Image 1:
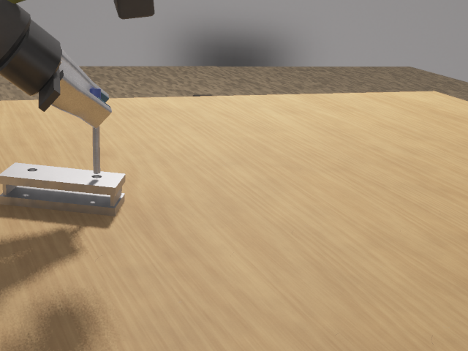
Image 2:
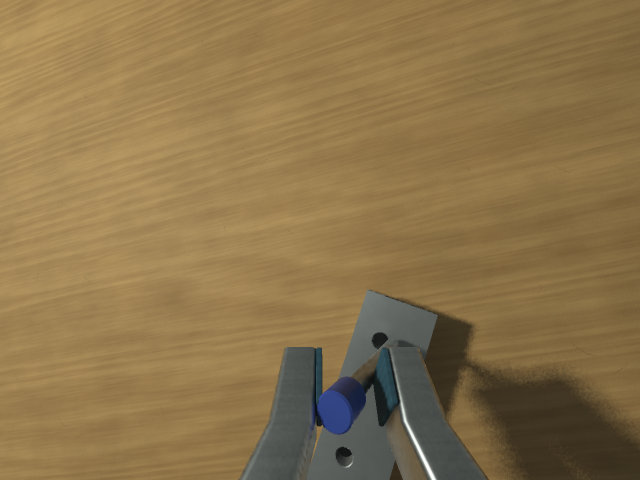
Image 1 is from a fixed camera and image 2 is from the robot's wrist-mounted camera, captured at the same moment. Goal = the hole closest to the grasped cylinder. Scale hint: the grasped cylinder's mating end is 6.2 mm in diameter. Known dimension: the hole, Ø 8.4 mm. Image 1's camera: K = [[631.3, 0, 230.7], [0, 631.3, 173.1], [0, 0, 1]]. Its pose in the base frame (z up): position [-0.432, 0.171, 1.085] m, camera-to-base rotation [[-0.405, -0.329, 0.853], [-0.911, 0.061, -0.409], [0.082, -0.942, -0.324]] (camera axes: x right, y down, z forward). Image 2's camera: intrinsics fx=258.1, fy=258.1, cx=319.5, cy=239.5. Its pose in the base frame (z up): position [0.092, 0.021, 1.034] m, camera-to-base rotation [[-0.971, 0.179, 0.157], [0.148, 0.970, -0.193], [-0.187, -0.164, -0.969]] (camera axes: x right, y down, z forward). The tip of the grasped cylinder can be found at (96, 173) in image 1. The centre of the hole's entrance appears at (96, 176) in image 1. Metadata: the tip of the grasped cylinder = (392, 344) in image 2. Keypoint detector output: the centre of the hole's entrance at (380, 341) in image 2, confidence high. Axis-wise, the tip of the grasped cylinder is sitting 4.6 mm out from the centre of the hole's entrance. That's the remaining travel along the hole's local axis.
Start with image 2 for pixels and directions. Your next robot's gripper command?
Tilt the grasped cylinder's tail end 15° right, pivoting on its tip. Shift the grasped cylinder 0.6 cm left. Then push it straight in.
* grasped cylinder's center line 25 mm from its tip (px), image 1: (96, 145)
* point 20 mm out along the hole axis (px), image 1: (97, 154)
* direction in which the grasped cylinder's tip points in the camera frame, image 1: [0.00, 1.00, 0.07]
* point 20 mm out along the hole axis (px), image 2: (382, 351)
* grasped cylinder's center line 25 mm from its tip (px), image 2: (381, 358)
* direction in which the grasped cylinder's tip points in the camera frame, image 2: [0.44, 0.14, 0.89]
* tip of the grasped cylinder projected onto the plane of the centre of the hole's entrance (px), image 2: (392, 342)
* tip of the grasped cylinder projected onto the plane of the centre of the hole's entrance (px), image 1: (96, 178)
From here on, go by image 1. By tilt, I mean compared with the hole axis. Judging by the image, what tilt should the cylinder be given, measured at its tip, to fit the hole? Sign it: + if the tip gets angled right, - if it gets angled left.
-2°
